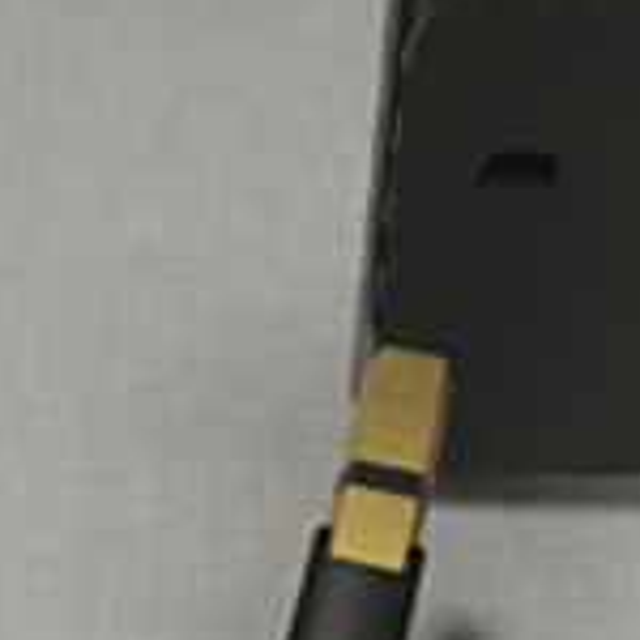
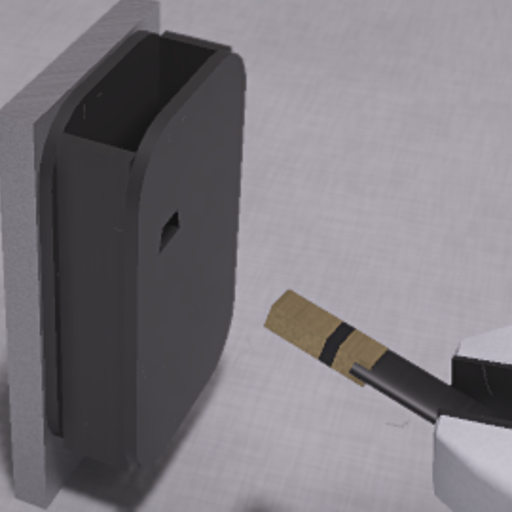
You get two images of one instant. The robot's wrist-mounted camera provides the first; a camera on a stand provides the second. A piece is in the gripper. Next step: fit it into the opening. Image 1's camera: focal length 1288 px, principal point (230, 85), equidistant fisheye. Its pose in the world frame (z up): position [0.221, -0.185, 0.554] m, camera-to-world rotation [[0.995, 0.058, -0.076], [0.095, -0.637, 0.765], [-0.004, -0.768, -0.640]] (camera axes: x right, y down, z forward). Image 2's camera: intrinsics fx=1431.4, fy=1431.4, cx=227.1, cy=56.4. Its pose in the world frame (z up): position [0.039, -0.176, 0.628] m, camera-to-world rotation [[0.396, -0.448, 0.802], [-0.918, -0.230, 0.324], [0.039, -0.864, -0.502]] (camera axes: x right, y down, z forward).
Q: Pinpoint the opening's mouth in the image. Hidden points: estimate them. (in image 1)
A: (520, 170)
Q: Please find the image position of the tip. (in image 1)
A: (411, 363)
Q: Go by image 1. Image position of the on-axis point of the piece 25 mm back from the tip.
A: (353, 613)
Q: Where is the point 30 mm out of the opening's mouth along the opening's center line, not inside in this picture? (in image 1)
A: (540, 393)
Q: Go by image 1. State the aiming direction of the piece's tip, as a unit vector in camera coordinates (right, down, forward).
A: [0.26, -0.73, 0.63]
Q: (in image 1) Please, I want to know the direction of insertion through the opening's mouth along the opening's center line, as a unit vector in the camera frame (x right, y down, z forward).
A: [0.10, -0.64, 0.76]
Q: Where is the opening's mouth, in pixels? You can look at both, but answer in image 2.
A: (169, 230)
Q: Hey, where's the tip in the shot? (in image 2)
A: (277, 305)
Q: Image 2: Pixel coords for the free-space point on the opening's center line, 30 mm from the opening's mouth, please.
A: (314, 273)
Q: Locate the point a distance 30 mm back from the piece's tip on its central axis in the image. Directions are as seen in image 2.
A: (421, 392)
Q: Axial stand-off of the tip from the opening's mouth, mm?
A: 27.3 mm
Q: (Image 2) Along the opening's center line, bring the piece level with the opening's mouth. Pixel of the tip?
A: (142, 263)
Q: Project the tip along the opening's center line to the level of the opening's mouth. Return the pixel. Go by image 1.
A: (410, 162)
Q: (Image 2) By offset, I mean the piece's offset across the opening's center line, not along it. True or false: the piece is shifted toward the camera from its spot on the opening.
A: True
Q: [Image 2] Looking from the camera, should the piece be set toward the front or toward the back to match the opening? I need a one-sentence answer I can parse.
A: It should be set toward the back.
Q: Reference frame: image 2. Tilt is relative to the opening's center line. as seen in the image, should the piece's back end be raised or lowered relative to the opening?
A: it should be raised.
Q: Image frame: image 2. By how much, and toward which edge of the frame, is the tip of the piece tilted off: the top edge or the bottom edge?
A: 13.4° toward the top edge
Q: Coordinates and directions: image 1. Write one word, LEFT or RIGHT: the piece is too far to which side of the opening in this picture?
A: LEFT
